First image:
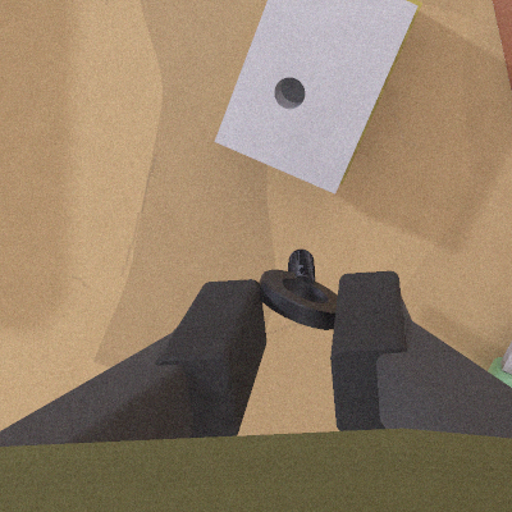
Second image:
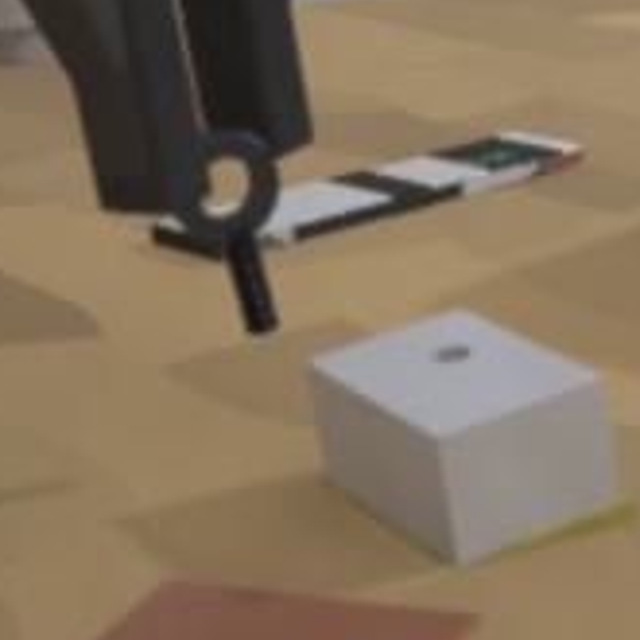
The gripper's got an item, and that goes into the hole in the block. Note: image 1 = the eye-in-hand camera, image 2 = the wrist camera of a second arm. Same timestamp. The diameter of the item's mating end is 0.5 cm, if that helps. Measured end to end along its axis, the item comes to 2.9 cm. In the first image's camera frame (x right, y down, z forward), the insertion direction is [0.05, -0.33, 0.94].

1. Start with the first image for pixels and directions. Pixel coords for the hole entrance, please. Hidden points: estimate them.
(289, 93)
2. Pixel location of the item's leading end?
(301, 260)
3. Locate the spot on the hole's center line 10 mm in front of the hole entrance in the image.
(283, 98)
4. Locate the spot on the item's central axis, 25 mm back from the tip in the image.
(302, 306)
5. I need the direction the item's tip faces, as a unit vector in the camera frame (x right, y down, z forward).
[-0.04, -0.32, 0.95]
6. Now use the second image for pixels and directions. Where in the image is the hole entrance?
(451, 354)
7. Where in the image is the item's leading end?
(262, 328)
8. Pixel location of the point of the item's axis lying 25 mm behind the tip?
(217, 159)
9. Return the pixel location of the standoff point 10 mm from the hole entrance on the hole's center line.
(439, 282)
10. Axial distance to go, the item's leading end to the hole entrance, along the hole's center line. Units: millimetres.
0.6 mm
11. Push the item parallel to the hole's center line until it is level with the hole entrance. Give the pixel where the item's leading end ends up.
(263, 332)
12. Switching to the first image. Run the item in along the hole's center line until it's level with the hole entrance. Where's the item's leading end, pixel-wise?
(301, 259)
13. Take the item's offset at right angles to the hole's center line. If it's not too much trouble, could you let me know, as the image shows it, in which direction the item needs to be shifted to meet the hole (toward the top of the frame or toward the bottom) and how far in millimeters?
Toward the top of the frame, 31.3 mm
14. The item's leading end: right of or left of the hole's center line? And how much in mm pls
right, 1.7 mm
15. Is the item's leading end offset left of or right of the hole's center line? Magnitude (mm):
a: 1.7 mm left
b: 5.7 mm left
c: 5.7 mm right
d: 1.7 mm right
d
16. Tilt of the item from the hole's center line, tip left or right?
left
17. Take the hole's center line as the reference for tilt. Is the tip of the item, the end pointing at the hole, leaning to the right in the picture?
No
